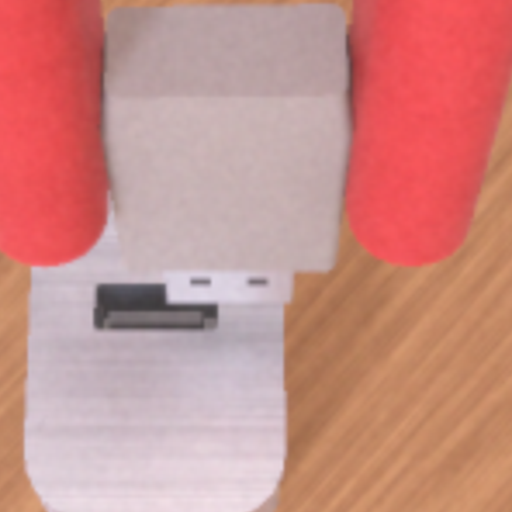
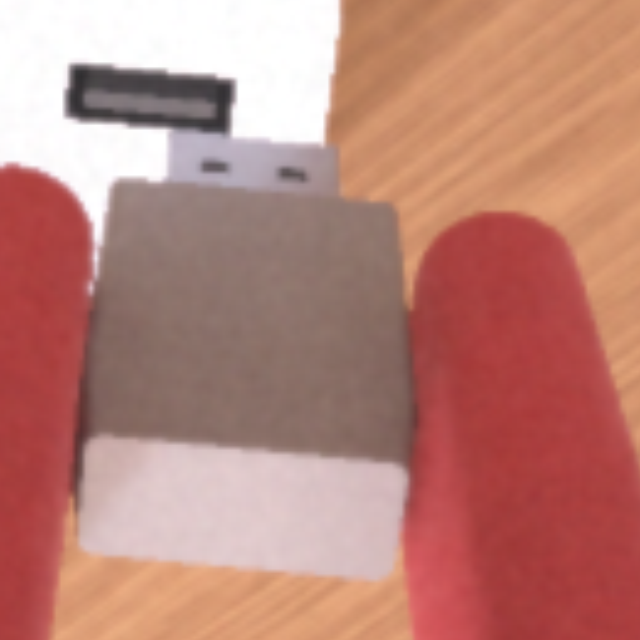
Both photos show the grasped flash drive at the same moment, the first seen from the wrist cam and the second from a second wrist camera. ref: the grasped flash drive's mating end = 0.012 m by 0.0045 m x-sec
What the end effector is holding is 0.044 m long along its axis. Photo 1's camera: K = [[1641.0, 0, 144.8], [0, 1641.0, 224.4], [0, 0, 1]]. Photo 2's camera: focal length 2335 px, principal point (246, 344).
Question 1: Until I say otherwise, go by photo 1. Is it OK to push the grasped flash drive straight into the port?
Not yet. Swing the grasped flash drive's tail end 4 degrees toward the viewer, pivoting on its tip. Shift the grasped flash drive 7 mm to the left and 1 mm away from the viewer. Then push it straight in.
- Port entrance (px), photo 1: (155, 307)
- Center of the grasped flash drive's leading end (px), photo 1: (230, 282)
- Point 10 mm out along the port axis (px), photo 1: (151, 275)
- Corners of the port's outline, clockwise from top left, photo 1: (94, 283), (217, 283), (217, 330), (93, 330)
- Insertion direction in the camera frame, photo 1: [0.05, 0.35, 0.94]
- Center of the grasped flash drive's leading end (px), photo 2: (251, 164)
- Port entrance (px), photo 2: (150, 99)
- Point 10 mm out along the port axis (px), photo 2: (143, 165)
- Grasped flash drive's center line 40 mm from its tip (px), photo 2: (242, 470)
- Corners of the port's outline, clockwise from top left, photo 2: (67, 60), (238, 77), (231, 137), (63, 120)
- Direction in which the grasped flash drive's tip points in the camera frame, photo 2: [0.01, -0.49, 0.87]
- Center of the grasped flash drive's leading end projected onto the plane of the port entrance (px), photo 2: (252, 110)
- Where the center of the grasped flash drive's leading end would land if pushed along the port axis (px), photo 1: (229, 308)
